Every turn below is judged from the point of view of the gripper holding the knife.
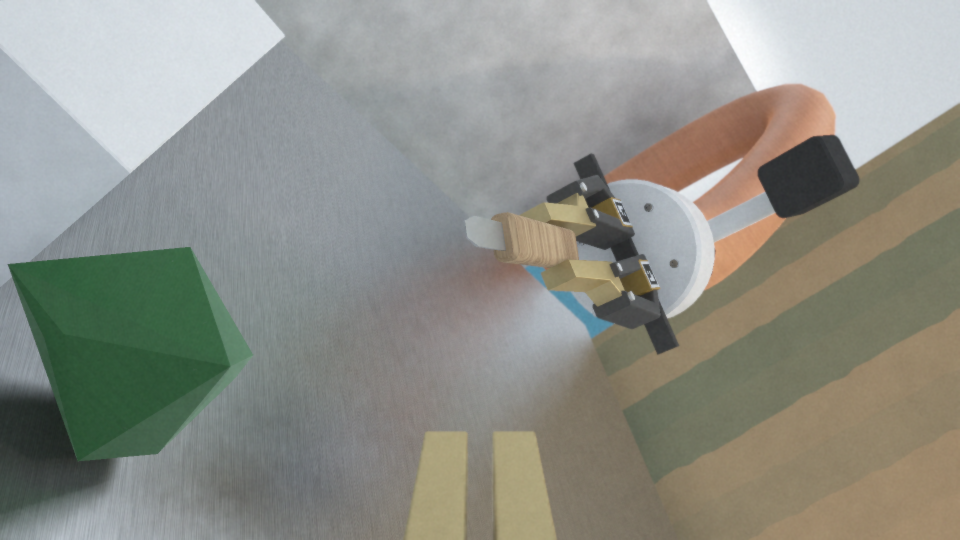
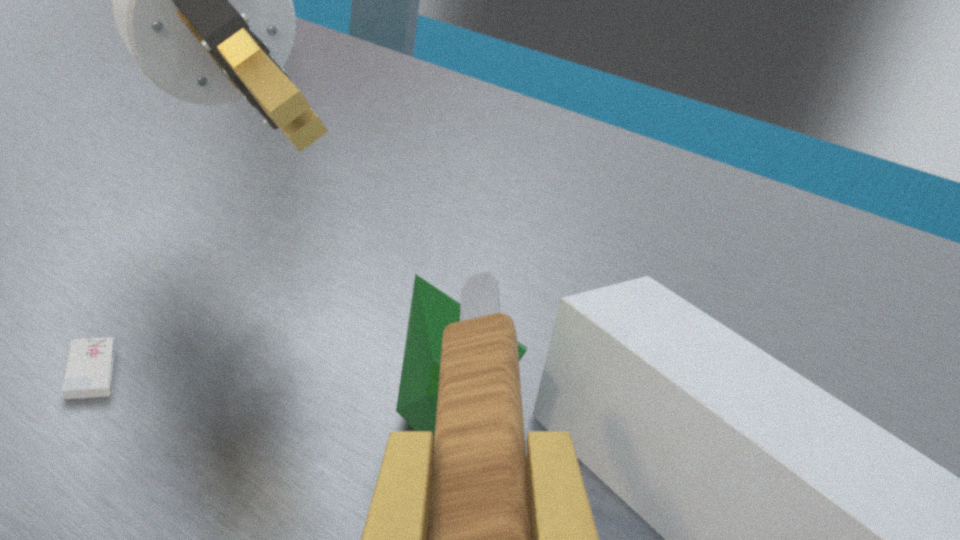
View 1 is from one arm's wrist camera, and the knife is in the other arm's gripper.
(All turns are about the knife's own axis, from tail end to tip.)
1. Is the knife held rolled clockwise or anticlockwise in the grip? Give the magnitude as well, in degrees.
anticlockwise, 15°
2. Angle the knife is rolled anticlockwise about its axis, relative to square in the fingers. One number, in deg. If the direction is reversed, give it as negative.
15
